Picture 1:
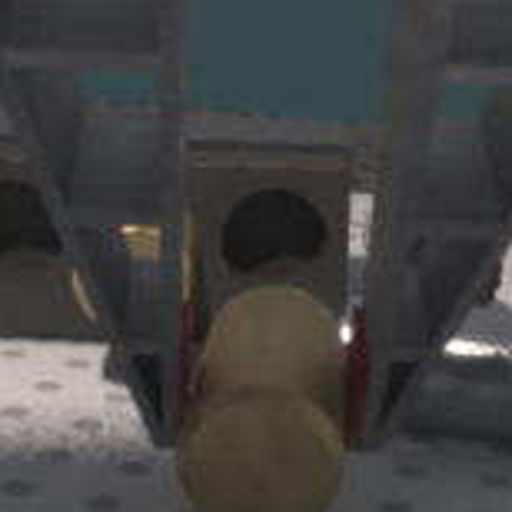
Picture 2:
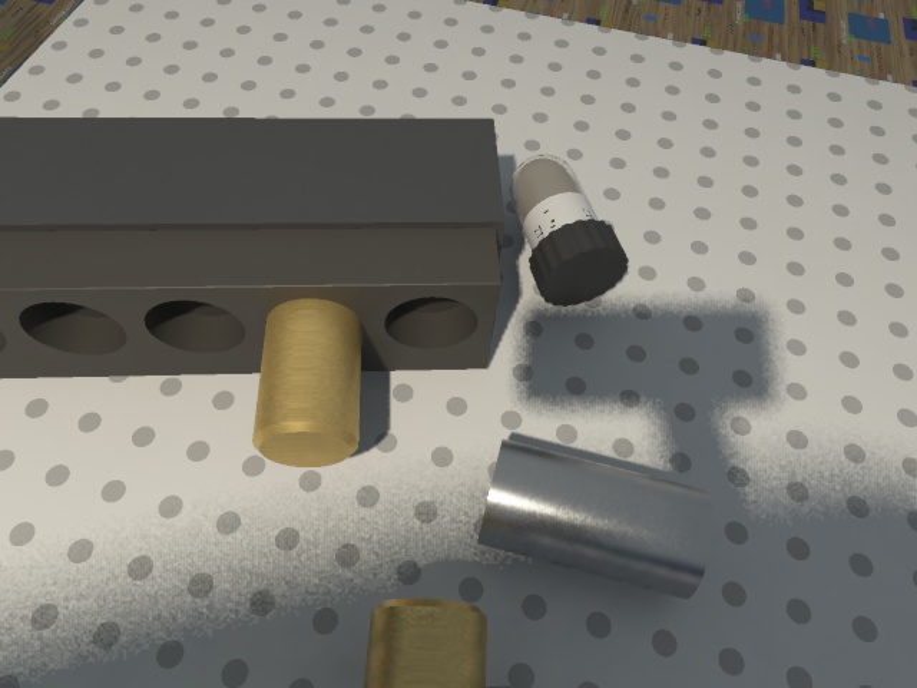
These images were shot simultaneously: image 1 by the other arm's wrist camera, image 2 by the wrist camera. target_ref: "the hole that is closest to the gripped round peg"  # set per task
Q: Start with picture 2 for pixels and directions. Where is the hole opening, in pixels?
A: [431, 324]
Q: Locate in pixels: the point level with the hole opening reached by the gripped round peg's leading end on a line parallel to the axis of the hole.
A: [422, 327]
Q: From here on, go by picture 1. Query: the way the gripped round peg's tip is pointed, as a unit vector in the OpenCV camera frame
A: [0.07, -0.20, 0.98]
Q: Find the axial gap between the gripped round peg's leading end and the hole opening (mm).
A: 82.3
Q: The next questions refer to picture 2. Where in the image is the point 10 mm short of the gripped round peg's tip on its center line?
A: [427, 651]
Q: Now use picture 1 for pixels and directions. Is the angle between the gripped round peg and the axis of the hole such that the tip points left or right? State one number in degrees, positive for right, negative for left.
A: 5
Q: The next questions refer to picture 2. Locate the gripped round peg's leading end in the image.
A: [429, 607]
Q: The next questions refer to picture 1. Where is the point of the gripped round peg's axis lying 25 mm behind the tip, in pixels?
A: [269, 396]
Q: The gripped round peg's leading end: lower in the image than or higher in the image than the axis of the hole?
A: lower
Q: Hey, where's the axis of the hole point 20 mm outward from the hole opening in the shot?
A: [277, 261]
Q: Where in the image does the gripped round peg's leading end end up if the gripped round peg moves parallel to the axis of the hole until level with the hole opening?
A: [264, 247]
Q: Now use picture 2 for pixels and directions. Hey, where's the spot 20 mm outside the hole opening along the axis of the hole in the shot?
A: [433, 381]
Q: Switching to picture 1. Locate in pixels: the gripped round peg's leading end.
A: [276, 347]
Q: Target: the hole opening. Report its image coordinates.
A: [274, 241]
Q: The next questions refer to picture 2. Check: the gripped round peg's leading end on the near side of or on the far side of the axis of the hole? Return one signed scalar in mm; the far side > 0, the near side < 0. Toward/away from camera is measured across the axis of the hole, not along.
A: 1.7
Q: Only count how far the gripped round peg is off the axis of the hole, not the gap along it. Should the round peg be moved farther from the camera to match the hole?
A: No
